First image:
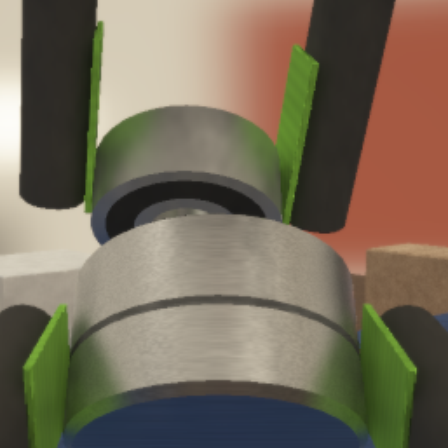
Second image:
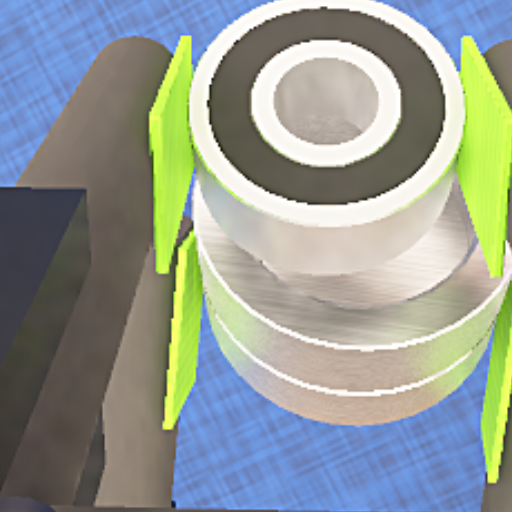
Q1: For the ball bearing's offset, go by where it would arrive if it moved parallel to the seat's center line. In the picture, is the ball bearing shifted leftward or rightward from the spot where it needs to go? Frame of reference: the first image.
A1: It's shifted leftward.

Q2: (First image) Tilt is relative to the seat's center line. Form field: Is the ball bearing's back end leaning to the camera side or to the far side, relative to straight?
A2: The back end leans 4° to the camera side.

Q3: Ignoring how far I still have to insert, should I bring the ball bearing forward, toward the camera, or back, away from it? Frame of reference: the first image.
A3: I should bring it back.
